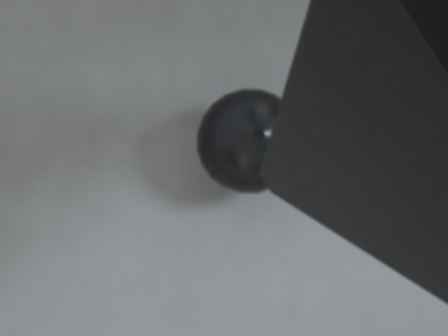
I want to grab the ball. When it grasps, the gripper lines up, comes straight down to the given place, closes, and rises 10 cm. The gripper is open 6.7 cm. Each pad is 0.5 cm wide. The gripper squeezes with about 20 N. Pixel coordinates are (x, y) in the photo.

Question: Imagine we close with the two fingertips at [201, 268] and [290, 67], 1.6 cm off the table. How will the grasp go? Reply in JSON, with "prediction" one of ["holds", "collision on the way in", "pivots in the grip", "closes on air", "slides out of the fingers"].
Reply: {"prediction": "holds"}
